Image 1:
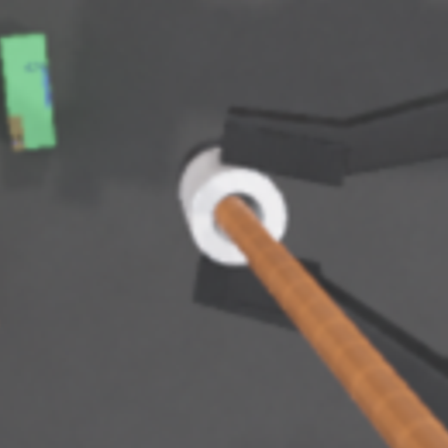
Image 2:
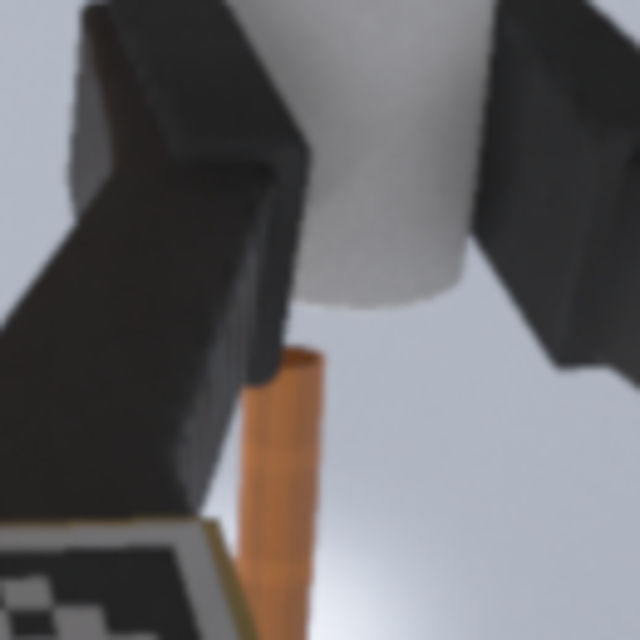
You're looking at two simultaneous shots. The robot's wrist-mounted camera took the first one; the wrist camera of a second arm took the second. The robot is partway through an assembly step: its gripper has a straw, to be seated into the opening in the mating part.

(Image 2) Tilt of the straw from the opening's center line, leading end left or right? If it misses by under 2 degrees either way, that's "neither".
left

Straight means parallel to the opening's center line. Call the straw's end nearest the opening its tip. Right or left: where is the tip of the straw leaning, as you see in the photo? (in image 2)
left

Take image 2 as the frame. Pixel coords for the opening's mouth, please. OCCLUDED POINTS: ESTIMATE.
(336, 262)

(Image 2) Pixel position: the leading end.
(284, 356)

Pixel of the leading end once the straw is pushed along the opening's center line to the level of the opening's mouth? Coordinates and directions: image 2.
(295, 249)

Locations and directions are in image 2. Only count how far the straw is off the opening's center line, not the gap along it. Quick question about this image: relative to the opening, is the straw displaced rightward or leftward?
It's displaced leftward.

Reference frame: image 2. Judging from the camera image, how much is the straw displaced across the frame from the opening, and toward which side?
3 mm toward the left

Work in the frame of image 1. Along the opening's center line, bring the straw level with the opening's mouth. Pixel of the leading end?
(225, 204)

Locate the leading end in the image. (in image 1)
(230, 213)

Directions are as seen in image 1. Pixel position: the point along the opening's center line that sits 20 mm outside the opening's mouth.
(248, 239)

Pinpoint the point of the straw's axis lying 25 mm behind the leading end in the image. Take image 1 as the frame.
(258, 246)

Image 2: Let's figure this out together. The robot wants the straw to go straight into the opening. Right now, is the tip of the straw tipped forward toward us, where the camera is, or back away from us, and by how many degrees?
Back away from us, 6 degrees.

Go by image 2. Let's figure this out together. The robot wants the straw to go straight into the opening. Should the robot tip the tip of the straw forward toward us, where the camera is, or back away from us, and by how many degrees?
Forward toward us, 6 degrees.

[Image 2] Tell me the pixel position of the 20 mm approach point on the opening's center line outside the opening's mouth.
(310, 488)

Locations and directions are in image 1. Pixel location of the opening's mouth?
(238, 218)

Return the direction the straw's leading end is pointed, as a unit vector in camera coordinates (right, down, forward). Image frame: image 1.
[-0.12, -0.33, 0.93]

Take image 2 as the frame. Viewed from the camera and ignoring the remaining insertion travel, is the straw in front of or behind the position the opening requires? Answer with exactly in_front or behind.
behind

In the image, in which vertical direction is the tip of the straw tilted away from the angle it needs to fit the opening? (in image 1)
Up
